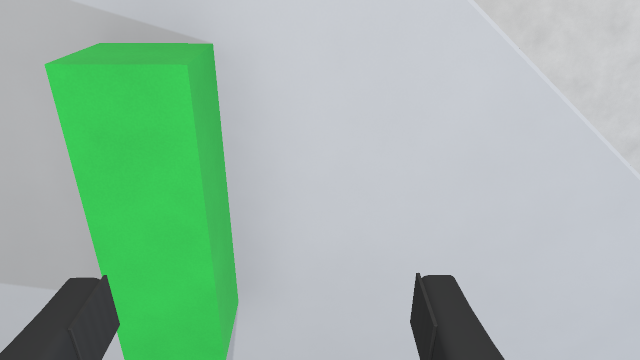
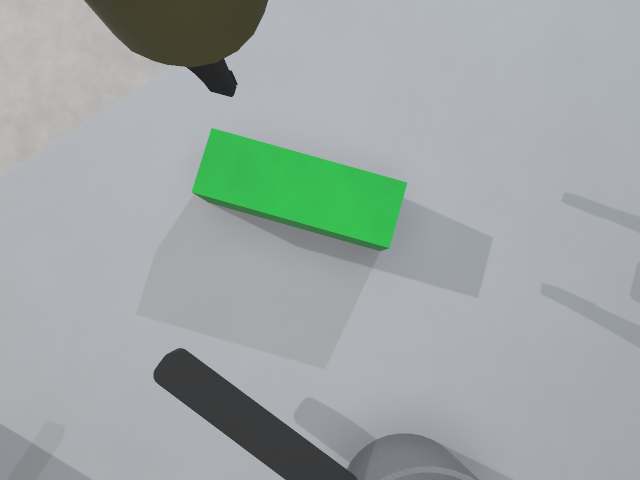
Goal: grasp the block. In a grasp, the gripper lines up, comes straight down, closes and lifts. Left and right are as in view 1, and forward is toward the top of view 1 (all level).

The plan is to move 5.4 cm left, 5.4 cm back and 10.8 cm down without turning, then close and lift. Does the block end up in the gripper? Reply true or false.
true

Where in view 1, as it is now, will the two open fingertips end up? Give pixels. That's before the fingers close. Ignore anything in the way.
[115, 231] and [242, 230]

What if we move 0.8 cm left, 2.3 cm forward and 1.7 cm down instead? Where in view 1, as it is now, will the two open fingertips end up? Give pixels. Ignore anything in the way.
[82, 161] and [367, 160]
